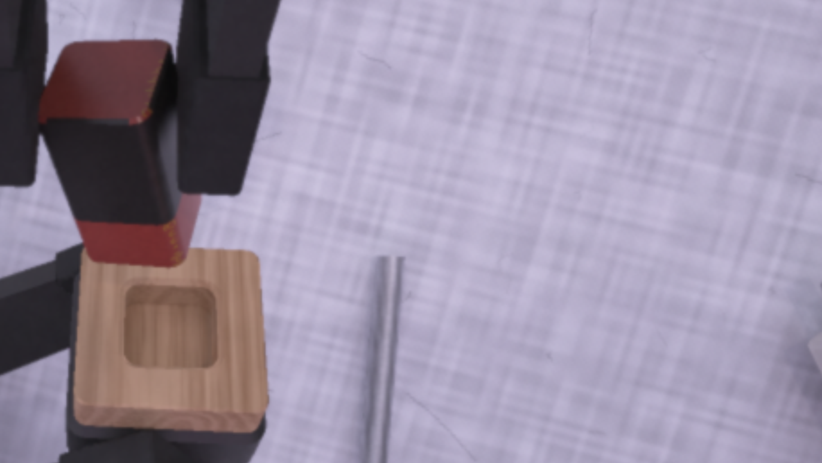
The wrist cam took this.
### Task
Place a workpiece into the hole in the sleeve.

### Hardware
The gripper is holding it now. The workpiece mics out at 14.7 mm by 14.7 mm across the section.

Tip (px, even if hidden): [145, 227]
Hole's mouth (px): [171, 322]
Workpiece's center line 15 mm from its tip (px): [124, 153]
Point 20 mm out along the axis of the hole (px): [184, 255]
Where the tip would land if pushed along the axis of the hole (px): [136, 306]
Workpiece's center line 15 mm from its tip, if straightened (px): [153, 159]
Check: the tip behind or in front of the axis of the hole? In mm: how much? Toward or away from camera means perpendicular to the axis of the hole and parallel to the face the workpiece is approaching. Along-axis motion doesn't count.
2.0 mm behind
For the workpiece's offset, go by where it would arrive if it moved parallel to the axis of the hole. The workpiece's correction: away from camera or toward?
Toward the camera.
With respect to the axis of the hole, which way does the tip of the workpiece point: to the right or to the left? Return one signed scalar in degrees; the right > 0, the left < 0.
15
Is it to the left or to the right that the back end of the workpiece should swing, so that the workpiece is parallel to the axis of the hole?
Right
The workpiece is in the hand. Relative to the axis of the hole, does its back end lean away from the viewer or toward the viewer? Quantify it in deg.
3 degrees away
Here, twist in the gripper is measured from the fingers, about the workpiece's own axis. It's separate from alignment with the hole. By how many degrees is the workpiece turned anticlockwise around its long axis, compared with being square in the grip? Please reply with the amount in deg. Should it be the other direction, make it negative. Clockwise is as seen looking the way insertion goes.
-13
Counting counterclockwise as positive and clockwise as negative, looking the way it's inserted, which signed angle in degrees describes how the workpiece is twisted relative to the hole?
-13°
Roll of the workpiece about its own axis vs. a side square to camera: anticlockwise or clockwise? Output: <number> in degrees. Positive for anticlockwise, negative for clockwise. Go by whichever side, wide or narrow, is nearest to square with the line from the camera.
-26
